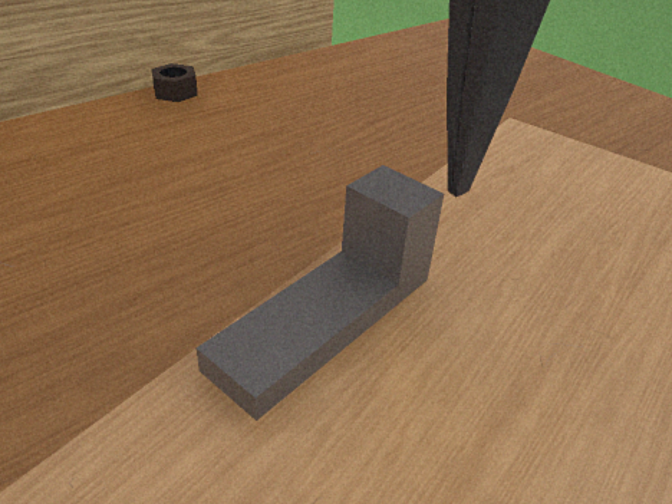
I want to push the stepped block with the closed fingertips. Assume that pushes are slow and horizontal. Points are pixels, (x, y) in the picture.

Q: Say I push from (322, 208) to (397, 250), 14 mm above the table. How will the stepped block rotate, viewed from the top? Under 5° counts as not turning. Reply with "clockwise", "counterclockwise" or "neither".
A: clockwise
